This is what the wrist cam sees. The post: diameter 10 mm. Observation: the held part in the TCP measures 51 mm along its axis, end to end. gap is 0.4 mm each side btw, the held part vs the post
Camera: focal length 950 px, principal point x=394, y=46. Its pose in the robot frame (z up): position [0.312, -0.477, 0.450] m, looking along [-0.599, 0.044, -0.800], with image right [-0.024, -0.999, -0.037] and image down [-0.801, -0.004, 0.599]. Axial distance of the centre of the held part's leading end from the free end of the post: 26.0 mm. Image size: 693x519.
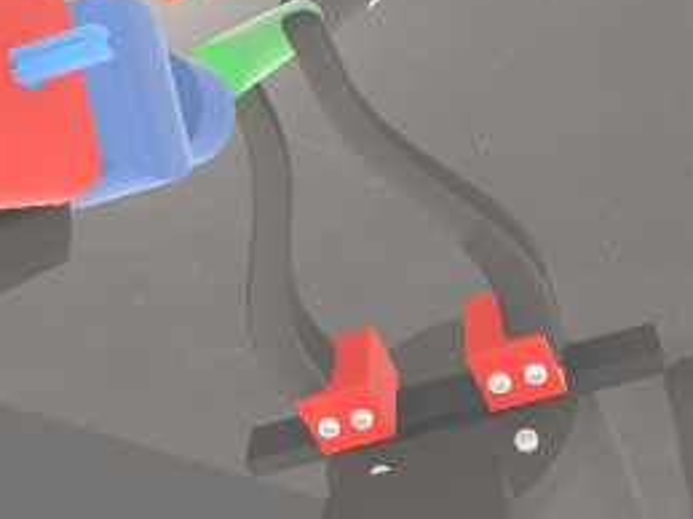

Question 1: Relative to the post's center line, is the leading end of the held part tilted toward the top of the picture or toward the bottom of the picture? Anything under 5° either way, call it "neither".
Down

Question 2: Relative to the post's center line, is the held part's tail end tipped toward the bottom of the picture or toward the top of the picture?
Up

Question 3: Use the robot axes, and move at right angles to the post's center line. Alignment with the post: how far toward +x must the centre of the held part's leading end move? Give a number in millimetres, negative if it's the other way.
-0.2

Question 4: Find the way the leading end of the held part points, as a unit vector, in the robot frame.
[-0.69, -0.13, -0.71]

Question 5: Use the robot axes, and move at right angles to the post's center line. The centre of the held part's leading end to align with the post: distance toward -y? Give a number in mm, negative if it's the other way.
-4.6

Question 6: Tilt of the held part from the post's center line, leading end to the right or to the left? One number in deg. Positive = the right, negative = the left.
3

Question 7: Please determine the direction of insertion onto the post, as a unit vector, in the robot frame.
[-0.45, -0.09, -0.89]

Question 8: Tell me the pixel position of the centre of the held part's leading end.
x=184, y=112

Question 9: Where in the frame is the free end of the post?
x=214, y=73

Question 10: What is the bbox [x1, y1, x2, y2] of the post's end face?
[184, 42, 245, 104]

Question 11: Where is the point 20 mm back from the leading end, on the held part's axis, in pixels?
x=113, y=102

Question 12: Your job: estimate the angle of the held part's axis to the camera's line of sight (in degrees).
23

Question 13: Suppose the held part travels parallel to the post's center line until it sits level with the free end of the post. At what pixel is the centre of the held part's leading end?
x=243, y=74

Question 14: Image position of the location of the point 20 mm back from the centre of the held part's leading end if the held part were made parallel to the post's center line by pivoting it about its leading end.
x=120, y=155
